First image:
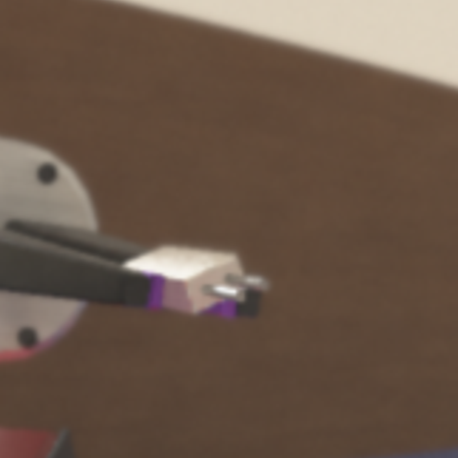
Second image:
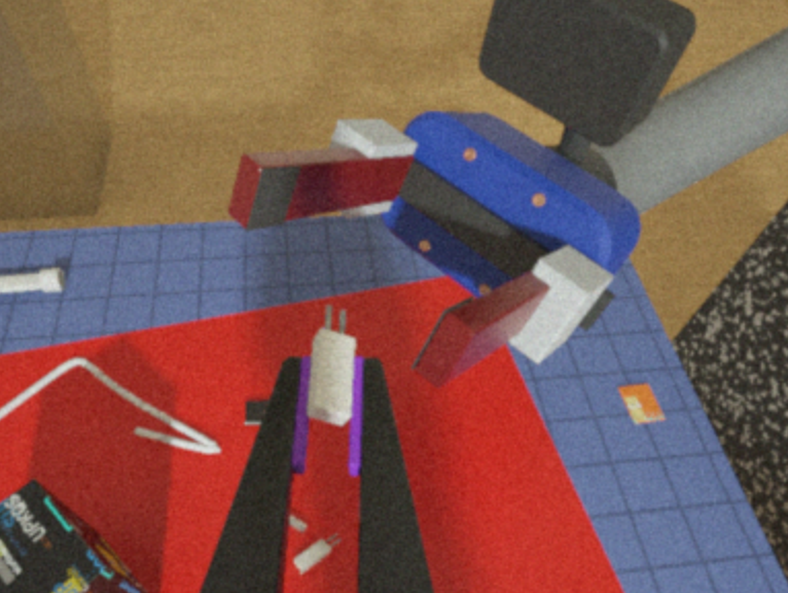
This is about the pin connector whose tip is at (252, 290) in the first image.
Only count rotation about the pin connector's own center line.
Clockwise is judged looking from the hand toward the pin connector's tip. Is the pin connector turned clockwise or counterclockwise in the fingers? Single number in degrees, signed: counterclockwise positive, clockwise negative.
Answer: -27

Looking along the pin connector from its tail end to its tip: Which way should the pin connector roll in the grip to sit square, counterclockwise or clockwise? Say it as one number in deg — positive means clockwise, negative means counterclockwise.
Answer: -27

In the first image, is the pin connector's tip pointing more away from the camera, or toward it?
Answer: Toward
